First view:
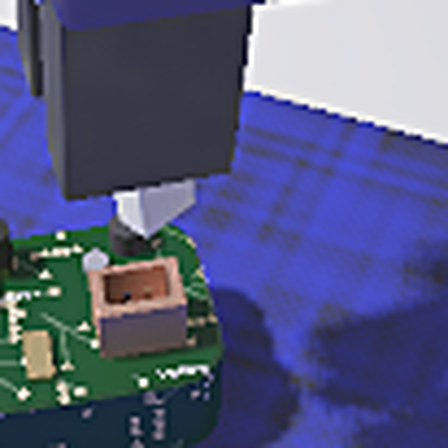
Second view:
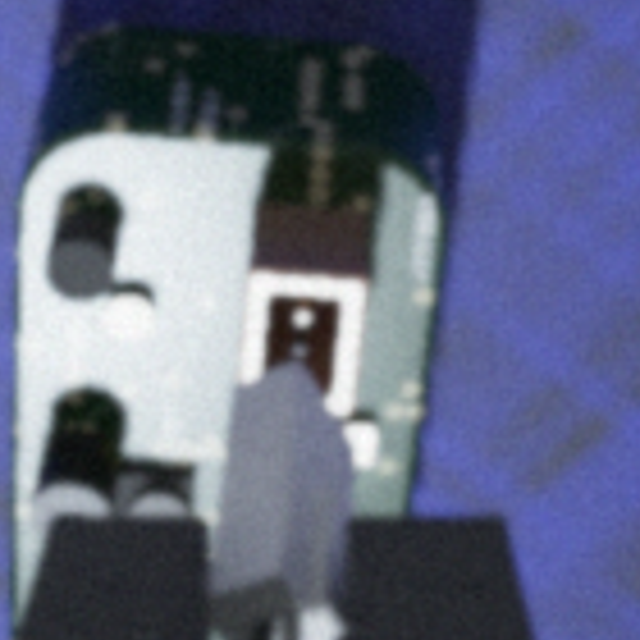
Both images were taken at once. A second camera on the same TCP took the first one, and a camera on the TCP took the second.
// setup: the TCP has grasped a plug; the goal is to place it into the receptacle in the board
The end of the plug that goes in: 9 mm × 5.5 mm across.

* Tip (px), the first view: (157, 211)
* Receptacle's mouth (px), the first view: (136, 284)
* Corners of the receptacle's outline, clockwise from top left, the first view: (99, 274), (166, 264), (174, 295), (106, 306)
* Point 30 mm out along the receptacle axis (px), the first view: (128, 119)
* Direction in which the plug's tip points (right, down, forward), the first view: [0.12, 0.77, 0.63]
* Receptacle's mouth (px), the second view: (300, 346)
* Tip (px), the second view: (295, 416)
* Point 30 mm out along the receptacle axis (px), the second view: (289, 608)
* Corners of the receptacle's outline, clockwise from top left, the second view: (265, 289), (346, 296), (335, 400), (256, 394)
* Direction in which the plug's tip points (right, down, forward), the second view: [0.05, -0.56, 0.83]
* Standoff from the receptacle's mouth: 13.5 mm
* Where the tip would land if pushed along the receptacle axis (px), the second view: (300, 309)
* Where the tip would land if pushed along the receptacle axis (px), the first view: (159, 279)

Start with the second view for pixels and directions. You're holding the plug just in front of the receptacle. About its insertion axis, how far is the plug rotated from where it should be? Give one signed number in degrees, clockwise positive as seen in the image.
-32°

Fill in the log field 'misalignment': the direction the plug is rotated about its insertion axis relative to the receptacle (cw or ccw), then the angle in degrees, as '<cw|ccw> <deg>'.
ccw 32

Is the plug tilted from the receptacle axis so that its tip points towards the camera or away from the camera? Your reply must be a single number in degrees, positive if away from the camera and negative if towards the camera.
-4

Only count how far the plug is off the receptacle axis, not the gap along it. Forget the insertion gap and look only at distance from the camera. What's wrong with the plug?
Too close to the camera.

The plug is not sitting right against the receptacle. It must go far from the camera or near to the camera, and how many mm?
Far from the camera, by 3.3 mm.

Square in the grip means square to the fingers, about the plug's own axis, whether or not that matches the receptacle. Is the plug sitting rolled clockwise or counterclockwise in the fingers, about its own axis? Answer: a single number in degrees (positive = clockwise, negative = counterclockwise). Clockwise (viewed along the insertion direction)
-27

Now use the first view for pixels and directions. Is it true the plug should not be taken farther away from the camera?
Yes

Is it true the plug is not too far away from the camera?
No
